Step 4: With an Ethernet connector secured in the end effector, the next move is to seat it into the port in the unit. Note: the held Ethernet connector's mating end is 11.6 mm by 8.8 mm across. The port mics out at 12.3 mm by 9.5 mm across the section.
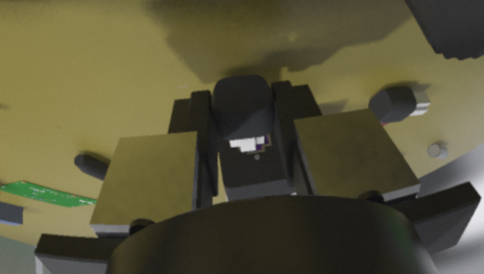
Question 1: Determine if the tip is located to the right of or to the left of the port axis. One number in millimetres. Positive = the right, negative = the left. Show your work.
Tip at [246, 136], port at [253, 138]
Gap along the axis ≈ 20.1 mm
Pushed straight in, it lands at [246, 153]
Its miss has a component of 6.3 px to the left
Scale that way ≈ 2.39 px/mm
Offset = 6.3 / 2.39 = 2.6 mm
Final answer: -2.6
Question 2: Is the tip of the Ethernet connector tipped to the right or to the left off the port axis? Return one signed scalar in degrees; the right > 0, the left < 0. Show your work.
Tip at [246, 136]
30 mm back along its center line: [241, 96]
If it were straight, that would be at [247, 99]
The difference has a component of 5.9 px to the left
At about 3.57 px/mm, that's 5.9 / 3.57 = 1.7 mm
Its back end leans asin(1.7 / 30) = 3° that way, so its tip points to the right
Final answer: 3
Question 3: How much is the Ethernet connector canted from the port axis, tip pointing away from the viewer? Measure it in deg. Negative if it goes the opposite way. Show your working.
If it were straight, the Ethernet connector would be seen about 21° from end-on
It's seen about 22° from end-on
Its back end leans 22 - 21 = 1° away from the viewer, so its tip points toward the viewer
Final answer: -1
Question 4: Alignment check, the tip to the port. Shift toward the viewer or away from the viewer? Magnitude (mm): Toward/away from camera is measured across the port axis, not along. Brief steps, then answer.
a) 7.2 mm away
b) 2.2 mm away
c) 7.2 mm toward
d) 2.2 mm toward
Tip at [246, 136], port at [253, 138]
Gap along the axis ≈ 20.1 mm
Pushed straight in, it lands at [246, 153]
Its miss has a component of 16.1 px toward the viewer
Scale that way ≈ 2.23 px/mm
Offset = 16.1 / 2.23 = 7.2 mm
Final answer: a
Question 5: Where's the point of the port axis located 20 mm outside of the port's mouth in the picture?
[254, 119]
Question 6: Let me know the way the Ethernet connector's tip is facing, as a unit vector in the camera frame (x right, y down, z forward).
[0.04, 0.60, 0.80]
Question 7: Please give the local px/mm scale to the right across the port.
2.4
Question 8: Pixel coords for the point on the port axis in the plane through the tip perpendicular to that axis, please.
[254, 119]
